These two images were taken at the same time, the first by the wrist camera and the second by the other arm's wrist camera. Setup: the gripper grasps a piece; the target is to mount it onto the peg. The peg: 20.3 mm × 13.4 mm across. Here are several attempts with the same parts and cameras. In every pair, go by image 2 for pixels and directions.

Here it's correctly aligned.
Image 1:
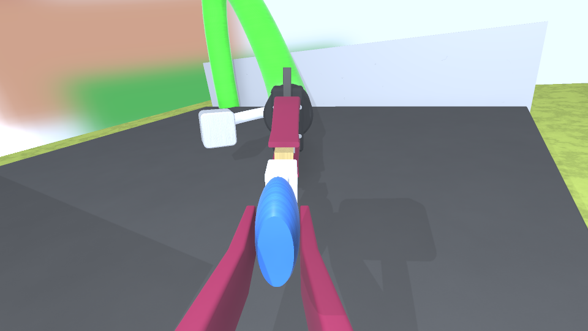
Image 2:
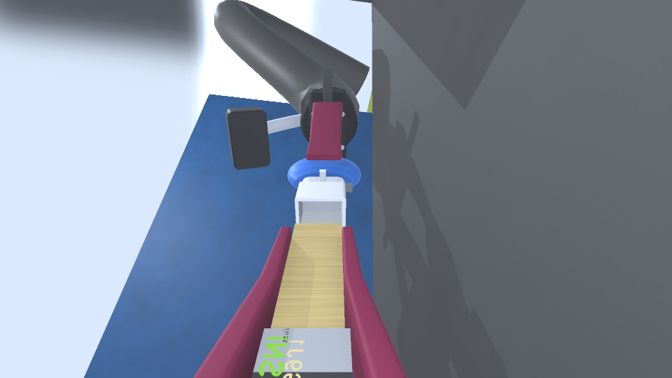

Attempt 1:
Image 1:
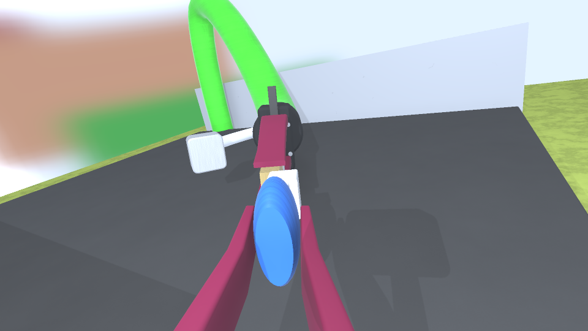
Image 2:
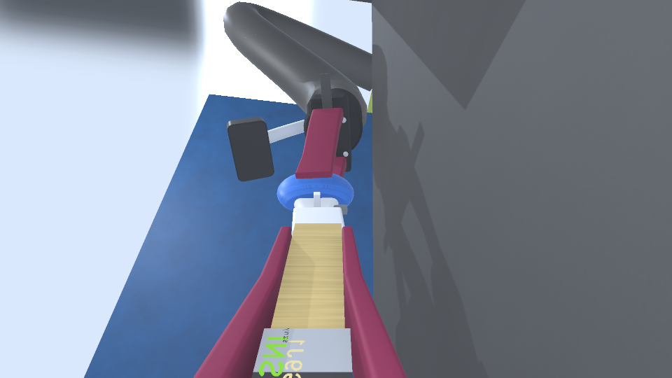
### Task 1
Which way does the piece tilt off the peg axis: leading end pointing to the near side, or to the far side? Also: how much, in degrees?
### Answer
2° to the far side
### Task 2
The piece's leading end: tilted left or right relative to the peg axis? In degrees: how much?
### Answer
5° right
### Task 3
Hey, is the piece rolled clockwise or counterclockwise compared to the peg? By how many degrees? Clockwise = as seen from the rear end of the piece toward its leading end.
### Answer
2° counterclockwise
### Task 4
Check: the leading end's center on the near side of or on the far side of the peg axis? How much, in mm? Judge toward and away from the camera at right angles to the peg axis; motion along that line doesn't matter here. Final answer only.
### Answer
10 mm to the far side
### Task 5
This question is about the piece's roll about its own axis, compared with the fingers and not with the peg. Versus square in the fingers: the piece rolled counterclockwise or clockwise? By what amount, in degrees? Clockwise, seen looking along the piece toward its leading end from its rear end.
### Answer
6° counterclockwise
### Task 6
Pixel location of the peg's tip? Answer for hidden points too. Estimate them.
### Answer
(318, 236)
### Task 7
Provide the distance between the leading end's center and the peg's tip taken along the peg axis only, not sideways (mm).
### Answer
8

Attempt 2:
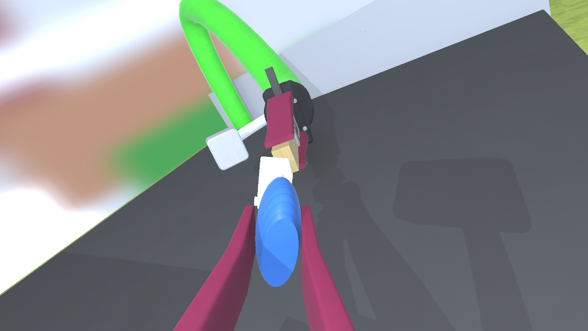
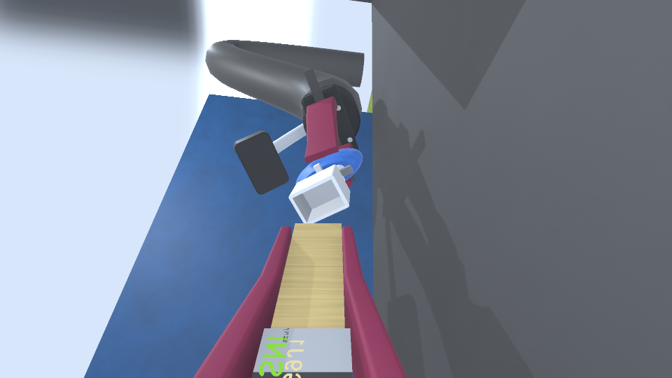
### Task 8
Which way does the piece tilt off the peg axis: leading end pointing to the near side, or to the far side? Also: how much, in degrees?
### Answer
4° to the near side
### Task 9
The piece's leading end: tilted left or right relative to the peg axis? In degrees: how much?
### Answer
4° left
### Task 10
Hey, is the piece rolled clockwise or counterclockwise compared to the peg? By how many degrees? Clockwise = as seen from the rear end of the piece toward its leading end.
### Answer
28° clockwise
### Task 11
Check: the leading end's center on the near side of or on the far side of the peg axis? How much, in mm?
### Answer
7 mm to the near side
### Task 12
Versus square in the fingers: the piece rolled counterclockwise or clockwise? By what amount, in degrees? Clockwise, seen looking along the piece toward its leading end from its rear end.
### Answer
7° clockwise
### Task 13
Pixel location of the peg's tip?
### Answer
(318, 236)
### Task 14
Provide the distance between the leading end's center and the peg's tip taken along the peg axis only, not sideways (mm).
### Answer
20
